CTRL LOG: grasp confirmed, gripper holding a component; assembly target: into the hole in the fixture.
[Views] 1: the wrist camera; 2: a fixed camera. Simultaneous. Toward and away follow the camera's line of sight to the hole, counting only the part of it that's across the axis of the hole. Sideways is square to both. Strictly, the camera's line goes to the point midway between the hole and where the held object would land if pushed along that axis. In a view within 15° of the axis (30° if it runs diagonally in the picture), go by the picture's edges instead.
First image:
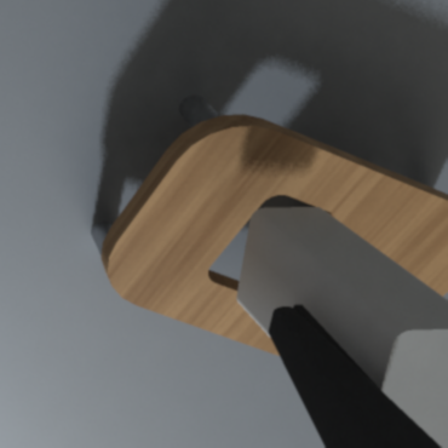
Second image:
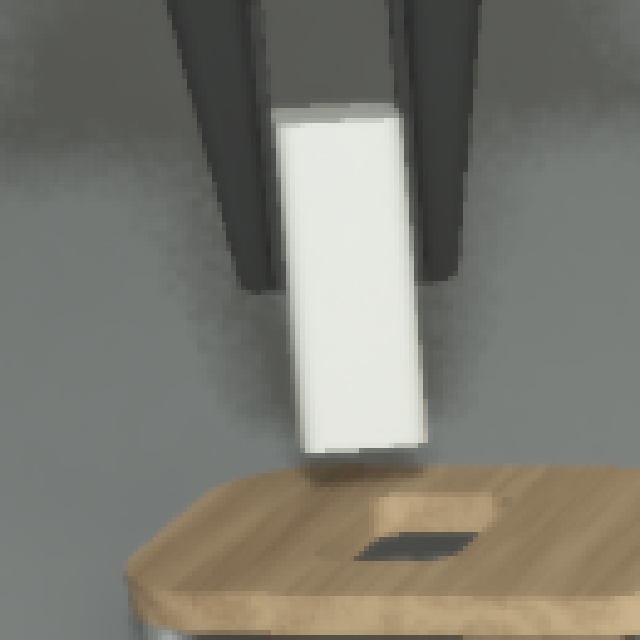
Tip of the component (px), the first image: [280, 257]
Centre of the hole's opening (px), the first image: [270, 248]
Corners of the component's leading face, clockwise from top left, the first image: [252, 208], [327, 206], [306, 304], [235, 306]
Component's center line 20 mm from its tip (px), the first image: [358, 328]
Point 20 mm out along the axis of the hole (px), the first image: [332, 327]
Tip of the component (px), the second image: [361, 435]
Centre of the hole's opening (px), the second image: [414, 527]
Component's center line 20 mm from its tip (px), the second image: [345, 244]
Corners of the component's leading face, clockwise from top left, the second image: [295, 427], [417, 418], [429, 443], [303, 453]
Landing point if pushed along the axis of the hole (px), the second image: [371, 517]
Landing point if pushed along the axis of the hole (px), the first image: [255, 225]
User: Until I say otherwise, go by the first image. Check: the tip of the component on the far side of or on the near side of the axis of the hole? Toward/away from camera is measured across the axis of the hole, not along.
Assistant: Near side
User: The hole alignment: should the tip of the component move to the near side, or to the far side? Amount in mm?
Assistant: Far side, 6.5 mm
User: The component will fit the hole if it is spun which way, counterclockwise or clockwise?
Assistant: clockwise
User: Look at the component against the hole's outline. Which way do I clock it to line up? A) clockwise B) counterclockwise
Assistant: A
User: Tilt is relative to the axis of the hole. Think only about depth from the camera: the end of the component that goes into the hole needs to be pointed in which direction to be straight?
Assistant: Toward the camera
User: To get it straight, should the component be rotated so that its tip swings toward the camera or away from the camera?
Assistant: Toward the camera
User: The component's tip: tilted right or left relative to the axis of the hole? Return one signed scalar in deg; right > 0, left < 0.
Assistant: -7
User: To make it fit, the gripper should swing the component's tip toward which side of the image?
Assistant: Right
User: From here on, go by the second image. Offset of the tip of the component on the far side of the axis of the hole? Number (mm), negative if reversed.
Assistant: 5.0
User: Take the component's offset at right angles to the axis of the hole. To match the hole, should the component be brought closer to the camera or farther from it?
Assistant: Closer
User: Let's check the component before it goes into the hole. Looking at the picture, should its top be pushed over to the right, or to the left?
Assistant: Left
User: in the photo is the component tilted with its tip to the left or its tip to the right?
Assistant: left
